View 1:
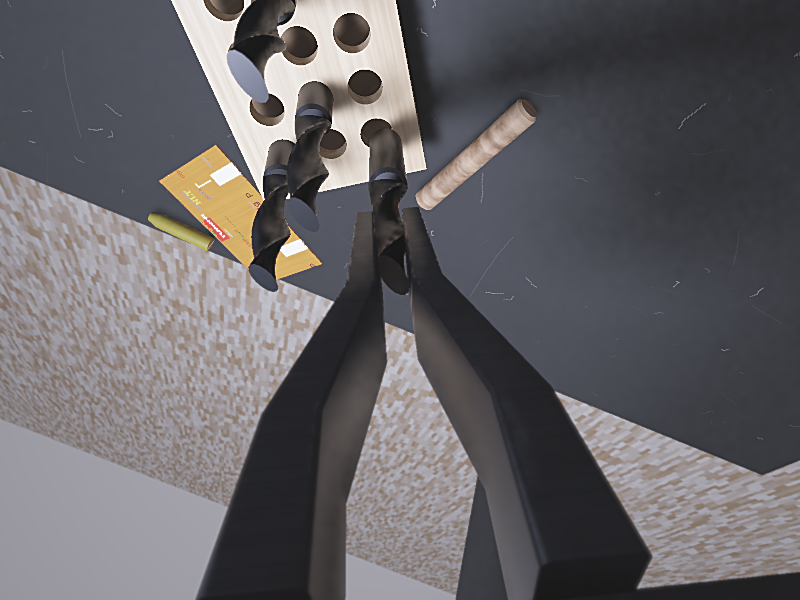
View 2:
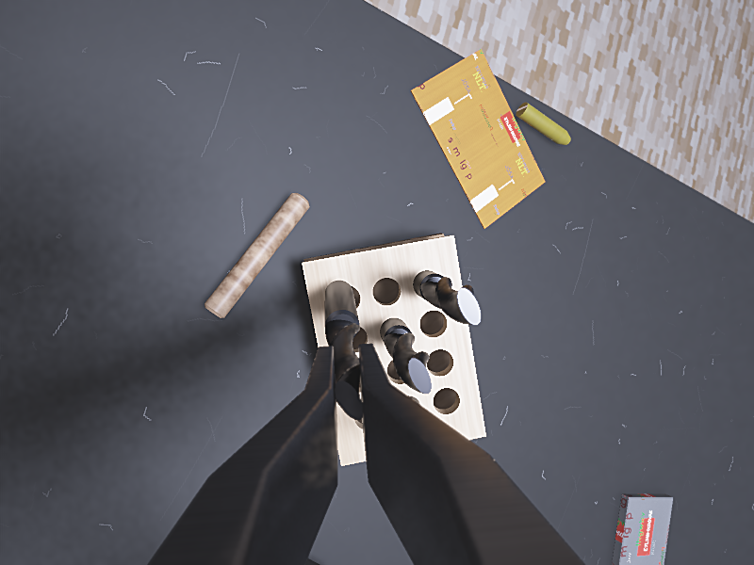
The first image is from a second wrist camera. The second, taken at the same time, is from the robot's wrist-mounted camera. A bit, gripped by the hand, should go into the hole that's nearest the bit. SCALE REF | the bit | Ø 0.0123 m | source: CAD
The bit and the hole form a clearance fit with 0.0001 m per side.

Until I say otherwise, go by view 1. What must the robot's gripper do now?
Swing the bit's tail end 10° farther from the camera, pivoting on its leading end. Move the bit 0.003 m left and 0.003 m closer to the camera. Then guide it straight in.
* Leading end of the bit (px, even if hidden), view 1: (385,143)
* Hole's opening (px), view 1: (376,134)
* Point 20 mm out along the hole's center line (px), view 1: (378,160)
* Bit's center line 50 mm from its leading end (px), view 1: (388,196)
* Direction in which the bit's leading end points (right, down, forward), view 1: [-0.04, -0.57, 0.82]
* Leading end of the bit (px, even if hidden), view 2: (339,293)
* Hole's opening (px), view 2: (346,299)
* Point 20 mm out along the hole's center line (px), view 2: (347,305)
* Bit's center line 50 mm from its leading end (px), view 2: (343,334)
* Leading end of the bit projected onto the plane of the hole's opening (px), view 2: (339,292)
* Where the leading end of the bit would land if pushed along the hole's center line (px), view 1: (385,140)
